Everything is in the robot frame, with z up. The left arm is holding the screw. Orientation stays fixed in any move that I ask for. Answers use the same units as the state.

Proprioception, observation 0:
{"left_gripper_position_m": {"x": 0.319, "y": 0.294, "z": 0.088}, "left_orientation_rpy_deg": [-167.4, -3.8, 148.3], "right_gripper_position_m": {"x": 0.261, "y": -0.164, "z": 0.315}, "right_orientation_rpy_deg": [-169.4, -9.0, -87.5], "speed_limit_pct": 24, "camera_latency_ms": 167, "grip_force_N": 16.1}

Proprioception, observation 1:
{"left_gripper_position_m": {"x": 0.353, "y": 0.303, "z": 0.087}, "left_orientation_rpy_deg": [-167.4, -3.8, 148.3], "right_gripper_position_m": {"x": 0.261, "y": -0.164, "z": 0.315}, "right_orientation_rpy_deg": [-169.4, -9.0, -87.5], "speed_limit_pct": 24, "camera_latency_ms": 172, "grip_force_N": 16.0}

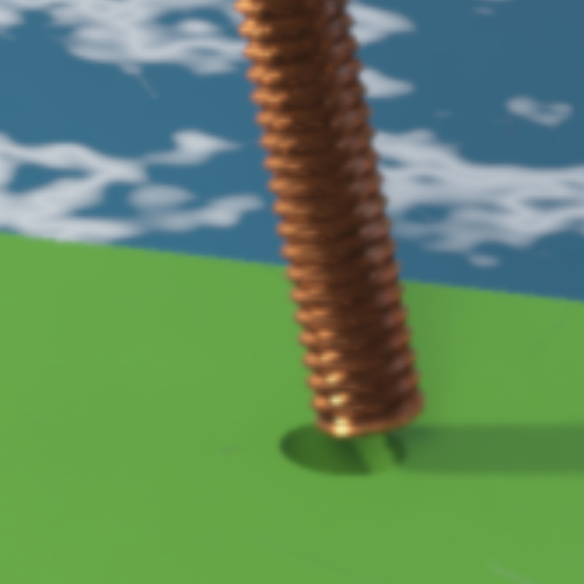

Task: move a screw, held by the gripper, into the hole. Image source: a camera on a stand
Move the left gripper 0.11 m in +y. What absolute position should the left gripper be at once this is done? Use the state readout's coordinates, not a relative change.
{"x": 0.353, "y": 0.413, "z": 0.087}
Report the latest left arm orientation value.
[-167.4, -3.8, 148.3]
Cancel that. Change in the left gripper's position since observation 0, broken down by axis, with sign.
{"x": 0.034, "y": 0.009, "z": -0.001}
